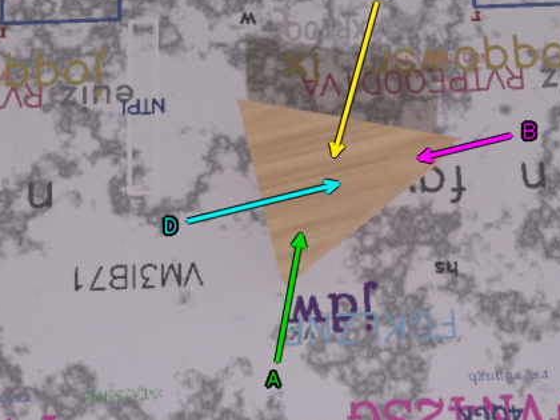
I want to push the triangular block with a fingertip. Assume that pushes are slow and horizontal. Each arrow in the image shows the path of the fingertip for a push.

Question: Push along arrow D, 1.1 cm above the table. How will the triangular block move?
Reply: It slides along with almost no turn.

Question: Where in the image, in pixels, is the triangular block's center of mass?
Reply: (325, 183)

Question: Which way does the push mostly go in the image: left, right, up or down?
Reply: right
